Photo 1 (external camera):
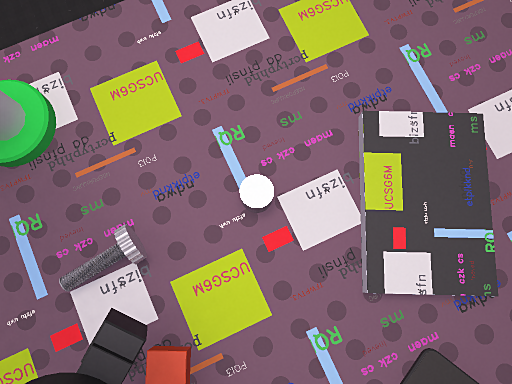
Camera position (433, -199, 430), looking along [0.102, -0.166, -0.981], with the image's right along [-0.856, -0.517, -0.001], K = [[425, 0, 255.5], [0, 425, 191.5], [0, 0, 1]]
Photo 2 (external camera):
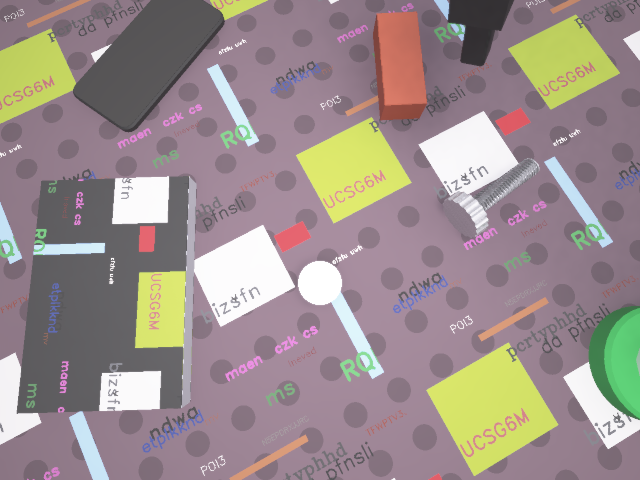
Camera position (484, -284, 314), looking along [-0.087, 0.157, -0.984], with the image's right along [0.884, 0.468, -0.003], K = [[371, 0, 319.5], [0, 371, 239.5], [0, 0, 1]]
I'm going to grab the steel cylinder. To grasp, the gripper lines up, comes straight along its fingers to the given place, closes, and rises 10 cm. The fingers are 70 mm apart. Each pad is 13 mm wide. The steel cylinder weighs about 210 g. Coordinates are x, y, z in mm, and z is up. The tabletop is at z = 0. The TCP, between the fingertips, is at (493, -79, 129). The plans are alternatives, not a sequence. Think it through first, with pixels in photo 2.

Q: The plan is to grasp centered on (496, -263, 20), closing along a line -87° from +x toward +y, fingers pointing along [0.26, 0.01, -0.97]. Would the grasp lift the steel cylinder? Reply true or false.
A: Open fingertips: (328, 333) and (364, 251)
Their height above the table: 20 mm
Way in: clear.
The fingers overlap it by 13 mm from their tips.
They only catch its edge, so the first finger pushes it aside.
Answer: false

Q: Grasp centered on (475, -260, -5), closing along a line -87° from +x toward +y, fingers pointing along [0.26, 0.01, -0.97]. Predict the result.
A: Open fingertips: (307, 315) and (341, 241)
Their height above the table: -5 mm
Way in: a finger hits the table at (292, 325).
Answer: A finger hits the table on the way in.

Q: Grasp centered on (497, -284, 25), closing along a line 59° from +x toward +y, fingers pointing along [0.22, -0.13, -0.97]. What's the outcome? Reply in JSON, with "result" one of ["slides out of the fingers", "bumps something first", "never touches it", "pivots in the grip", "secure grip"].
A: Open fingertips: (297, 341) and (375, 292)
Their height above the table: 25 mm
Way in: clear.
Between the pads: nothing. They close 3 mm to the side of it.
Answer: {"result": "never touches it"}
